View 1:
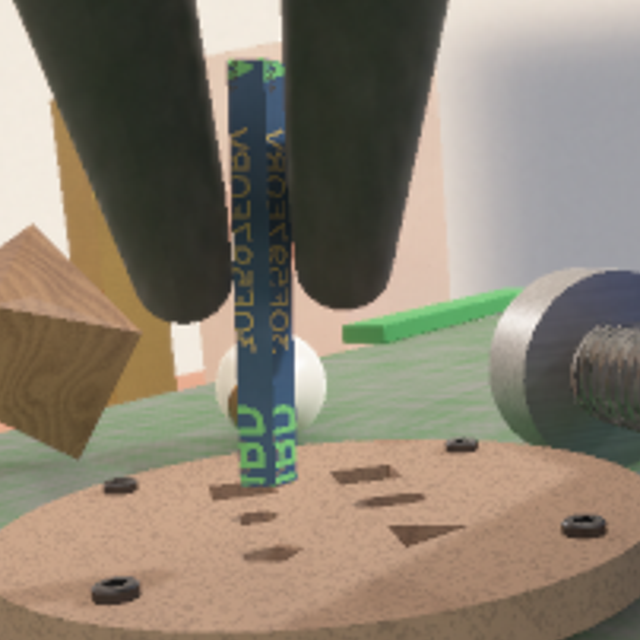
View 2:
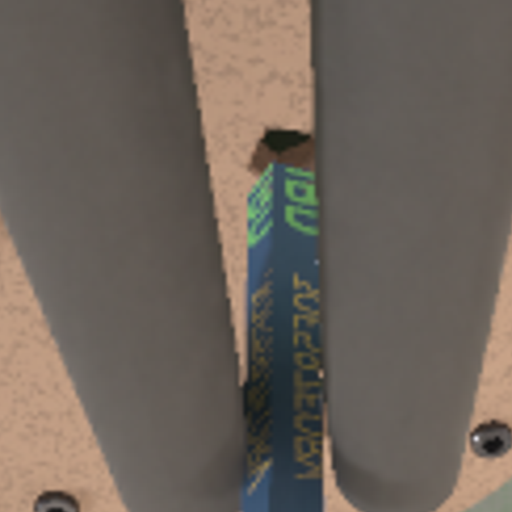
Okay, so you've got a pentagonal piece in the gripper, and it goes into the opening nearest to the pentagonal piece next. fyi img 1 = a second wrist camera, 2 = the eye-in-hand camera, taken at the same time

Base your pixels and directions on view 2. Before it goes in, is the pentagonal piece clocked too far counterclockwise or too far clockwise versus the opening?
clockwise
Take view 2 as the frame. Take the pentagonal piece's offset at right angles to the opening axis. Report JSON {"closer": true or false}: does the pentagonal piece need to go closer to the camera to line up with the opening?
{"closer": false}
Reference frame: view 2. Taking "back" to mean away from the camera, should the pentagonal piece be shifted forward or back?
back
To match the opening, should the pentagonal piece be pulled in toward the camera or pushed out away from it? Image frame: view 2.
Pushed out
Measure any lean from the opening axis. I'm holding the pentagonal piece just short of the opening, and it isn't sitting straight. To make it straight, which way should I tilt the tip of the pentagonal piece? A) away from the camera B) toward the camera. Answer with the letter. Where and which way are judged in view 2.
A
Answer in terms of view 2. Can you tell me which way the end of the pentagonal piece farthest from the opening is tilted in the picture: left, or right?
Left
